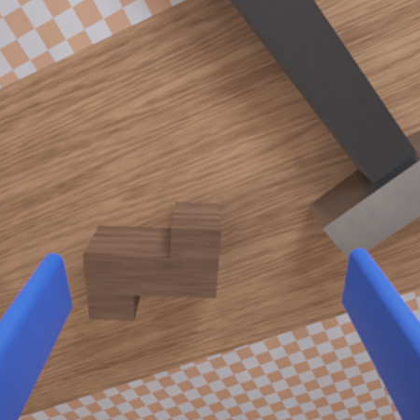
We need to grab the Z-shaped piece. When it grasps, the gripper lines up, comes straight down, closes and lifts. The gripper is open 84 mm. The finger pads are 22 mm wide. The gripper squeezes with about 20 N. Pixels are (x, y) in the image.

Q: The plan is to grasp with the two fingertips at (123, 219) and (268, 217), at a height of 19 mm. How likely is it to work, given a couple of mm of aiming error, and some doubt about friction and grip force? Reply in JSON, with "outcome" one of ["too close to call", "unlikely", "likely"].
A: {"outcome": "likely"}
